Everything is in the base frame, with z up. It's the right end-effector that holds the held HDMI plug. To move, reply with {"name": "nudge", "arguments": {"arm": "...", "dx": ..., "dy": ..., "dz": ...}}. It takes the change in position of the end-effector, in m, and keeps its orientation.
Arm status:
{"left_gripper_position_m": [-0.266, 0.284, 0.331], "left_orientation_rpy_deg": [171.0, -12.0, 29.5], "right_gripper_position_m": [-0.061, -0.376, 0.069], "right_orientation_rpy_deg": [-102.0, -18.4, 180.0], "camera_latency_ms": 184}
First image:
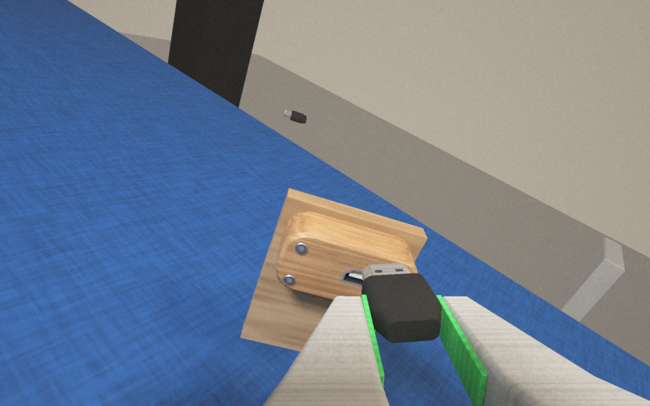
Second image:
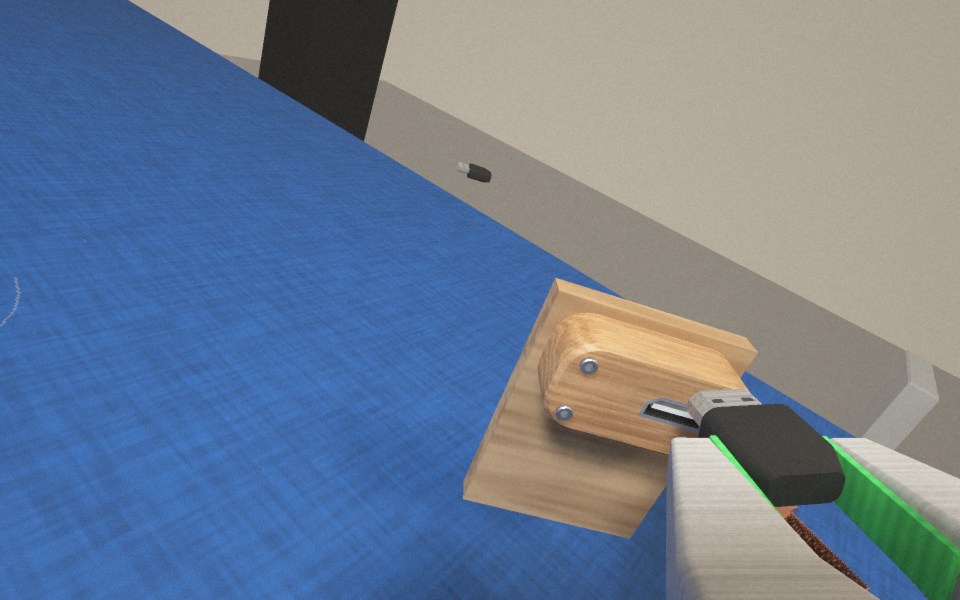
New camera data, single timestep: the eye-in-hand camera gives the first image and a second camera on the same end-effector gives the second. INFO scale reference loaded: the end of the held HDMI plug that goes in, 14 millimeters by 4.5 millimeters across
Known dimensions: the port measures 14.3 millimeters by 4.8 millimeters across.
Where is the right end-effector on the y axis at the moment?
-0.376
